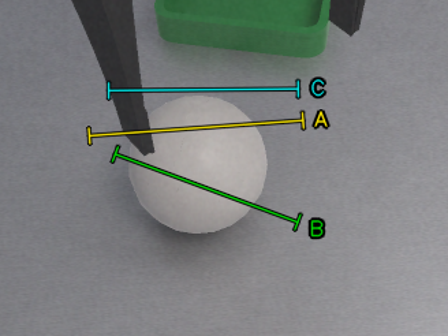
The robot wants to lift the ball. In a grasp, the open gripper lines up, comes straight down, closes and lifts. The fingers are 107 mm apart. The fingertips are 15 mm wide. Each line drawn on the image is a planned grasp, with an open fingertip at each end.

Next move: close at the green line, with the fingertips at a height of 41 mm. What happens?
It's held firmly, and lifts cleanly.
